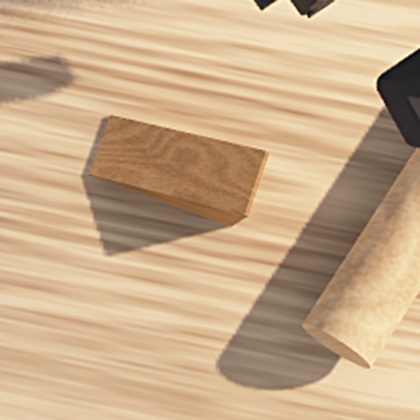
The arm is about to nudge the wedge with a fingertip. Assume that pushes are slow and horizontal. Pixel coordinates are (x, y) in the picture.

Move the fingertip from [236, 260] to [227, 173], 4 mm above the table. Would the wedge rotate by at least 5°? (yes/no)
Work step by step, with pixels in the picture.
In the picture, it goes mostly up.
The center of mass is at [195, 173]. Projected to the push's height, it's at [192, 177].
The push's line passes right of the center of mass.
Pushing up, right of the center of mass, turns it counterclockwise.
Answer: yes
